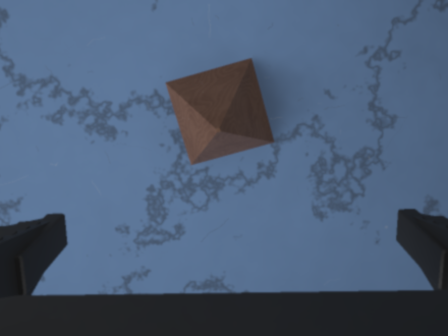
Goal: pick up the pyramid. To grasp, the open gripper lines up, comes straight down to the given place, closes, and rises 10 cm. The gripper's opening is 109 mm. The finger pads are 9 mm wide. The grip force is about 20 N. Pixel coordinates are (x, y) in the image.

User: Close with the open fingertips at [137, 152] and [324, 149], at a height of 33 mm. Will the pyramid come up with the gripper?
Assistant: No.
